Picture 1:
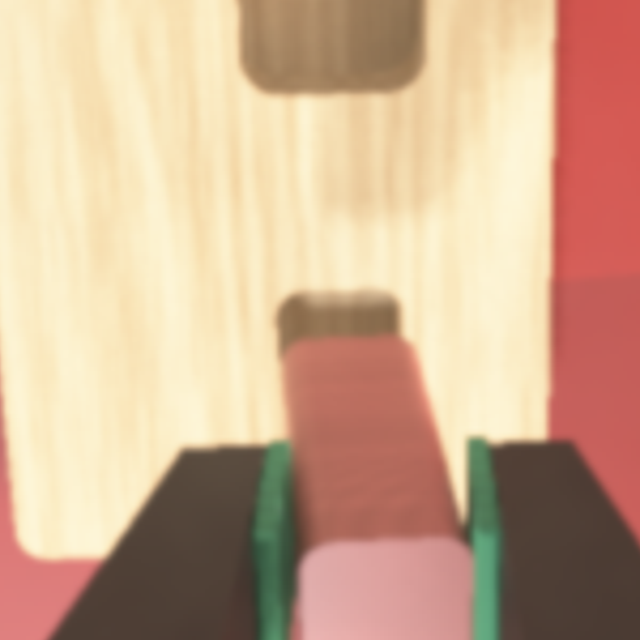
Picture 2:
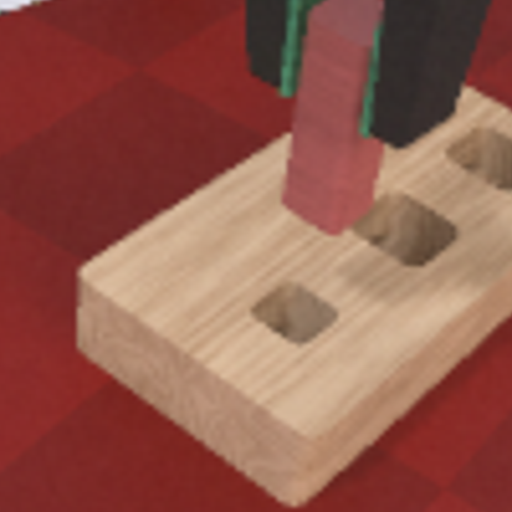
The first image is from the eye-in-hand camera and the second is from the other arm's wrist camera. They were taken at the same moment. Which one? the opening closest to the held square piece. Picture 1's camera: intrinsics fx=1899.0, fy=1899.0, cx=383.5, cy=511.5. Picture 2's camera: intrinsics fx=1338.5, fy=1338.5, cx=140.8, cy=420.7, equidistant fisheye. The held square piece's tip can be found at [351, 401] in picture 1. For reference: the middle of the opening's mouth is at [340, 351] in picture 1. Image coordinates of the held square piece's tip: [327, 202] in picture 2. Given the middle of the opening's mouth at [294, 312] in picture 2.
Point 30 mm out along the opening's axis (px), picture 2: [322, 179]
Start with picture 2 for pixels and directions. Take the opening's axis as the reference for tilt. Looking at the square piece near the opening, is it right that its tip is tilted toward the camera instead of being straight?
No
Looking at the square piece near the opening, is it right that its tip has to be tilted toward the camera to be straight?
Yes
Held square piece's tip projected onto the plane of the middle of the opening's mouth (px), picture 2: [305, 305]
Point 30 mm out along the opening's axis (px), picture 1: [355, 459]
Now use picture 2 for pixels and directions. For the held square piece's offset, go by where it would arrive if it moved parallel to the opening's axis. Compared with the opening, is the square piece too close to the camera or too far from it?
Too far
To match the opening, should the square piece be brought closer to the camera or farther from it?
Closer
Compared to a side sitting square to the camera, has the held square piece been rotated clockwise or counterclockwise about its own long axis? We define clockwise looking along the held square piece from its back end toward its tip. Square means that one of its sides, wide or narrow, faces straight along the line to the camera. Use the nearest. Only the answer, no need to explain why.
Clockwise
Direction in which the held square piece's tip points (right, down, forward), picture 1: [-0.08, -0.45, 0.89]
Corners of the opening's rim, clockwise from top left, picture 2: [244, 311], [289, 277], [344, 314], [300, 349]
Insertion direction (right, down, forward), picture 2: [-0.07, 0.65, 0.75]
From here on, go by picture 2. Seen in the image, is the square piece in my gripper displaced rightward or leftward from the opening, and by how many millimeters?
Rightward, 1.5 mm
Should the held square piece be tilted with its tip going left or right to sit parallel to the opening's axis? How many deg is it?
Left, 1°
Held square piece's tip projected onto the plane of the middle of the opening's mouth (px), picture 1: [340, 322]
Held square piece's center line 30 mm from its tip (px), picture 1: [379, 564]
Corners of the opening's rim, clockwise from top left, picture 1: [274, 291], [403, 287], [404, 408], [279, 413]
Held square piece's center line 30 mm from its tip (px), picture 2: [353, 57]
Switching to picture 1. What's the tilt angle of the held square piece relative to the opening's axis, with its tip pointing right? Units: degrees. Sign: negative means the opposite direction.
-1
